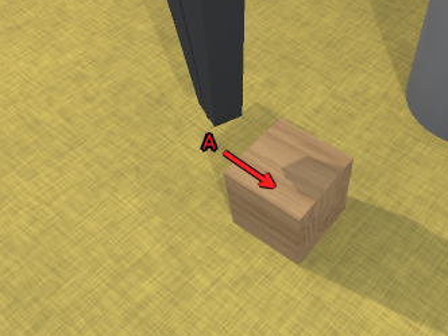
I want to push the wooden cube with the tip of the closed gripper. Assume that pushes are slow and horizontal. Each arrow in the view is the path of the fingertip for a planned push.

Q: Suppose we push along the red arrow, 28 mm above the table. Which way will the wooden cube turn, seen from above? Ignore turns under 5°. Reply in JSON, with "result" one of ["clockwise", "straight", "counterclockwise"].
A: {"result": "counterclockwise"}
